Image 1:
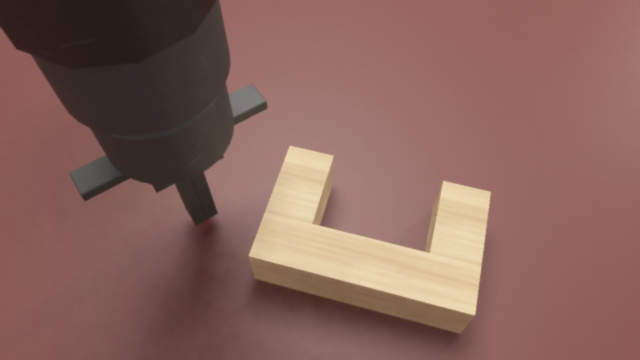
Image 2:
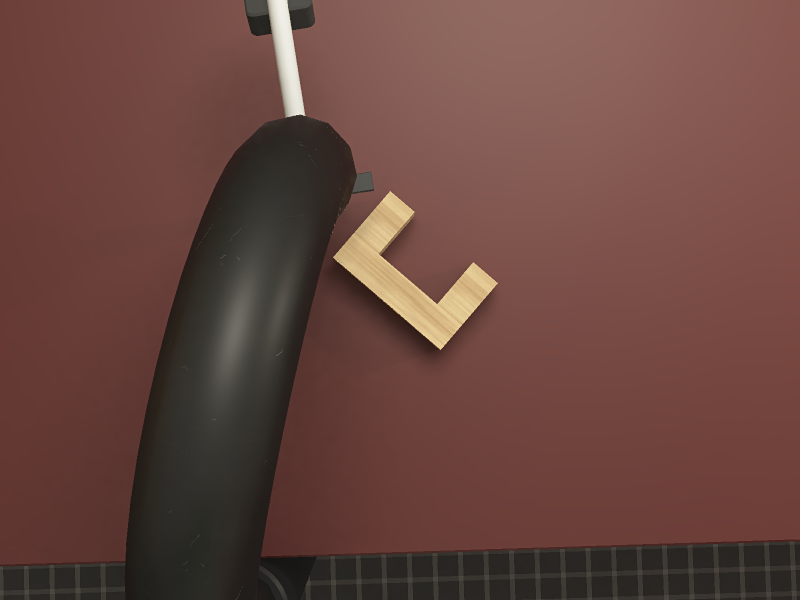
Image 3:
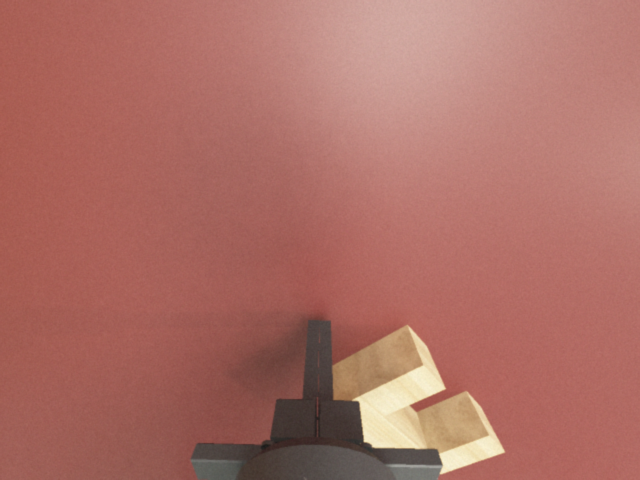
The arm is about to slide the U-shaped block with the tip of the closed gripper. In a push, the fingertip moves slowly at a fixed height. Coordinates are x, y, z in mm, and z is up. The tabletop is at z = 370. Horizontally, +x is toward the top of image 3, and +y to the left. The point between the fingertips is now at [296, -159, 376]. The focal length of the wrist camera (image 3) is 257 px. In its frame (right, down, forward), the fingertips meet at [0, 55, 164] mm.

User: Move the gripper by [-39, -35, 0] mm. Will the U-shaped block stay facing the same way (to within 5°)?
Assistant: Yes
